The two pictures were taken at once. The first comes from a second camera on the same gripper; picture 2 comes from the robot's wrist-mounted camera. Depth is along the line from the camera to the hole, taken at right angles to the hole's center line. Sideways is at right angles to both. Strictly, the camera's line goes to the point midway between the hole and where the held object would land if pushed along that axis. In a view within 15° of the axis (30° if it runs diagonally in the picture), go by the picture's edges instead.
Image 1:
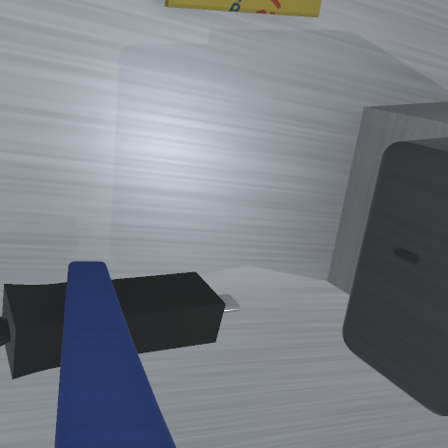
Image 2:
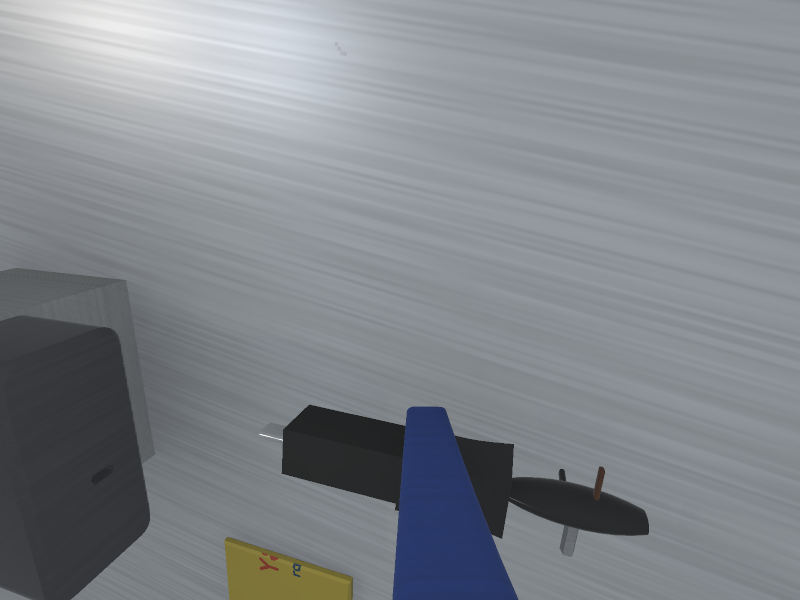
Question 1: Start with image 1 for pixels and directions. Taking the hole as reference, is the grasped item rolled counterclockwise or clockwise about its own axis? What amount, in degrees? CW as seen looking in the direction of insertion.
clockwise, 4 degrees

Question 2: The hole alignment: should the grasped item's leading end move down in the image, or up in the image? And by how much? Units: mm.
up, 1.9 mm

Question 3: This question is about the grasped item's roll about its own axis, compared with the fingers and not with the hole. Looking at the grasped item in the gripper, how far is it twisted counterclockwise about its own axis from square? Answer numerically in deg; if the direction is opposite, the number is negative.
-4

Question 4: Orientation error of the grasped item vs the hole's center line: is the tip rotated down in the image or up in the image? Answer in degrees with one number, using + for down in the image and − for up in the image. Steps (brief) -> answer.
Tip at x=233, y=302
30 mm back along its center line: x=79, y=320
If it were straight, that would be at x=81, y=334
The difference has a component of 14.1 px up in the image
At about 6.48 px/mm, that's 14.1 / 6.48 = 2.2 mm
Its tail end leans asin(2.2 / 30) = 4° that way, so its tip points down in the image
Final answer: 4

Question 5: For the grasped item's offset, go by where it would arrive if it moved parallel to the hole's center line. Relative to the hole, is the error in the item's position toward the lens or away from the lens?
Away from the lens

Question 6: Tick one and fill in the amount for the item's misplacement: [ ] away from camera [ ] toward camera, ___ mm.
Away from camera, 13.0 mm
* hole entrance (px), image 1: x=405, y=255
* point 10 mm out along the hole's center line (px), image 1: x=364, y=263
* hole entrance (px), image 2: x=103, y=474
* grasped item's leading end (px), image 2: x=264, y=430
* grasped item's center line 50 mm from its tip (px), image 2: x=562, y=501
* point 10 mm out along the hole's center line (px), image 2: x=147, y=485
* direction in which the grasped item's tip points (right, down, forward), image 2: [-0.96, -0.15, 0.23]
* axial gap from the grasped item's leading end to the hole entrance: 28.8 mm
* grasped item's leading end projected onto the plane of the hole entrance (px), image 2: x=134, y=403
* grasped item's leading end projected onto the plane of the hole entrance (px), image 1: x=351, y=277
